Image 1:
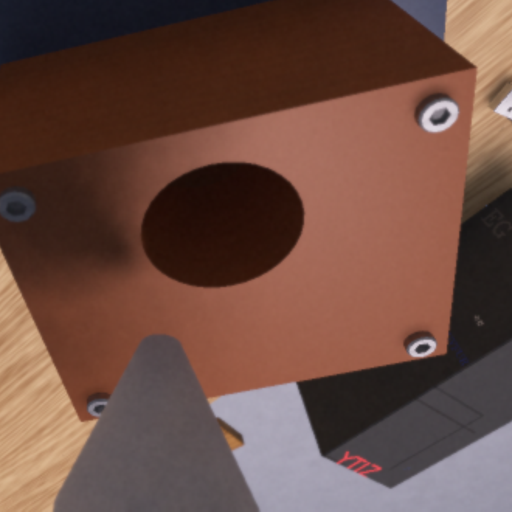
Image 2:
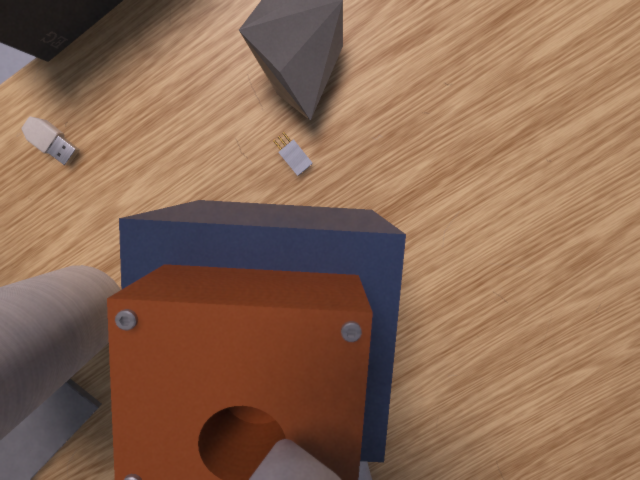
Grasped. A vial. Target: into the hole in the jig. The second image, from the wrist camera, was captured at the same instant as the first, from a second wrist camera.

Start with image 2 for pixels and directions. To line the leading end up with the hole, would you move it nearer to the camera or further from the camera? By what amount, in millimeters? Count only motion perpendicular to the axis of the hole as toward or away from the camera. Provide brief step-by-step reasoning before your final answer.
Image 2: leading end at [284, 450], hole at [242, 446]
Image 1: leading end at [160, 345], hole at [222, 229]
Let g be the gap along the axis, d the offset away from image 2's camera, and s the offset to the right in image 2
s ≈ 11.5 mm
In image 2 it looks -1.3 mm out along the axis: 0.64 g + 0.77 d - 0.05 s = -1.3
In image 1 it looks 14.1 mm out along the axis: 0.68 g - 0.71 d - 0.17 s = 14.1
Solving: g = 12.1 mm, d = -11.0 mm
=> 11.0 mm further
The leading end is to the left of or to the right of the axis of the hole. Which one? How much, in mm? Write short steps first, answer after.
Leading end at [284, 450], hole at [242, 446]
Gap along the axis ≈ 12.2 mm
Pushed straight in, it lands at [288, 420]
Its miss has a component of 39.8 px to the right
Scale that way ≈ 3.47 px/mm
Offset = 39.8 / 3.47 = 11.5 mm
=> 11.5 mm right
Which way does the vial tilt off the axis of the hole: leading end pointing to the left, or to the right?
Left
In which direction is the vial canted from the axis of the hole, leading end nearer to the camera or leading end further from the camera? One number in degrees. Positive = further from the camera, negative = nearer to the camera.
7
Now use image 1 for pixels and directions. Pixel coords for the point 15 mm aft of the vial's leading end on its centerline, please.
[158, 450]
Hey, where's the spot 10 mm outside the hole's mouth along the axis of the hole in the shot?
[236, 275]
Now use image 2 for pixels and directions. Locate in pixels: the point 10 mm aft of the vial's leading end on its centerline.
[287, 477]
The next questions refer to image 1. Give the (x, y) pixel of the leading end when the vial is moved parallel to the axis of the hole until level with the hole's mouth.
[152, 285]
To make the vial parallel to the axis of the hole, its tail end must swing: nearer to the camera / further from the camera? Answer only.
Nearer
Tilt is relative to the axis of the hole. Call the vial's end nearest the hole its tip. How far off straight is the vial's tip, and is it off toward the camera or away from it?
6°, toward the camera
